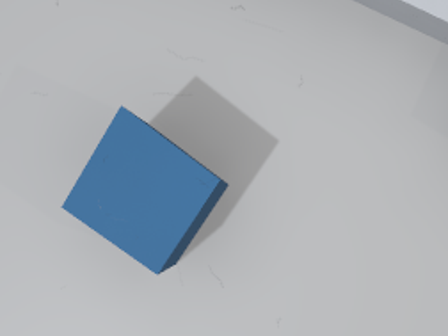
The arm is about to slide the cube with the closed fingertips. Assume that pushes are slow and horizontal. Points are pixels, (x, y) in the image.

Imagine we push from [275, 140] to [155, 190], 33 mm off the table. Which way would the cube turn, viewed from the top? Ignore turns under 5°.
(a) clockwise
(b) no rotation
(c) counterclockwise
a
